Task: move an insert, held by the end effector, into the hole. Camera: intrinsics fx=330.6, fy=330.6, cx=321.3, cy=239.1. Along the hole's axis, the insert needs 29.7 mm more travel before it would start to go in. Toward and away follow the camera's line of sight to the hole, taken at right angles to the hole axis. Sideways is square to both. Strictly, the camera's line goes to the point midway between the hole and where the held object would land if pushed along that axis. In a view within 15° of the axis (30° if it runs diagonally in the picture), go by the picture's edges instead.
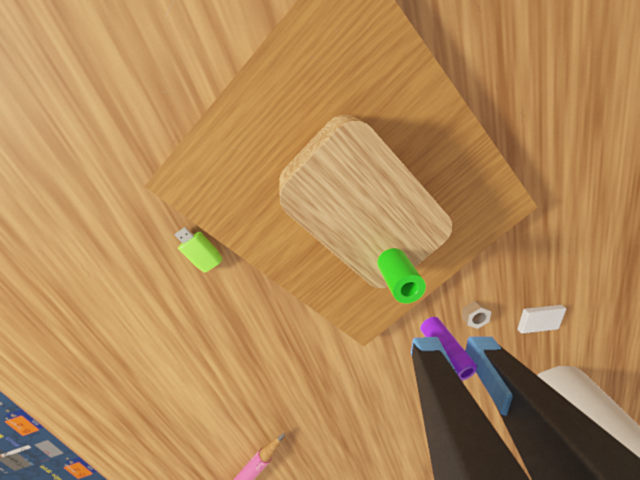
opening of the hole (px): (409, 289)
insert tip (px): (430, 324)
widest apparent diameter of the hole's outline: 18 px
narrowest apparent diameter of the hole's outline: 14 px
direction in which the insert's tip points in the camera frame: [-0.30, -0.53, 0.80]
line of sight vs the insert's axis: 58.5°
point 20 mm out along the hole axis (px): (428, 319)
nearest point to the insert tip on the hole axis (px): (439, 337)
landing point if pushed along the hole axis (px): (401, 277)
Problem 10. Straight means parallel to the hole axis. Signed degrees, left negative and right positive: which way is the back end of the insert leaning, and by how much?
+5.0°
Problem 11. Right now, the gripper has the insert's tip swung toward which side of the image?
Left
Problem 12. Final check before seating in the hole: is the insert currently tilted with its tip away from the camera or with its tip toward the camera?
It is tilted with its tip 11.1° toward the camera.
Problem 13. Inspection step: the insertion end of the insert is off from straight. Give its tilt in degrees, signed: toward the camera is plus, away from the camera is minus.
11.1°
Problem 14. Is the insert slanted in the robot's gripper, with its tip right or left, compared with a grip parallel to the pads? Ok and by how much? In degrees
15.5° left
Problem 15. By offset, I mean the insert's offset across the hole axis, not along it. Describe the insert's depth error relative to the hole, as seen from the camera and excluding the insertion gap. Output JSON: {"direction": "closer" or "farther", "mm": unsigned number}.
{"direction": "closer", "mm": 8}
